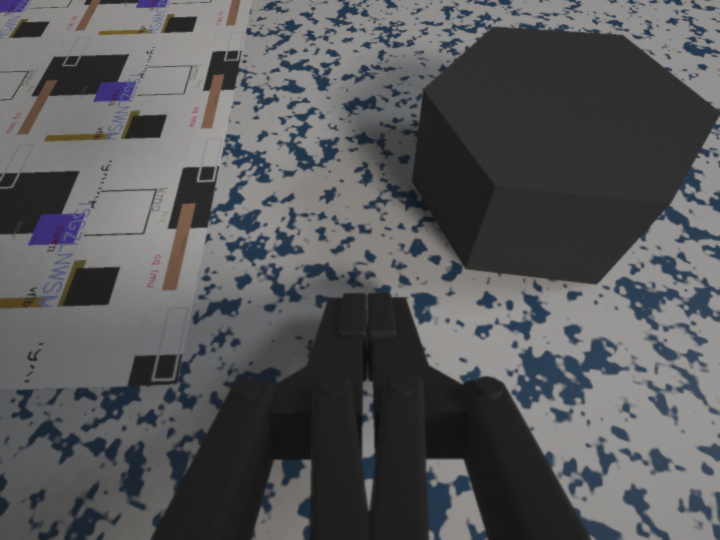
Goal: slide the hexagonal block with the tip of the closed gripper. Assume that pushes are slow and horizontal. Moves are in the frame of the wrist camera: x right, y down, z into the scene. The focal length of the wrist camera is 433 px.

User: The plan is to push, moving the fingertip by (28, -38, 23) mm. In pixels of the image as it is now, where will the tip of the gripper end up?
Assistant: (452, 189)

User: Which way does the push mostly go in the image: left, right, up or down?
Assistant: up

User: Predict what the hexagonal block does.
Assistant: It slides, and turns clockwise by about 15° (seen from above).
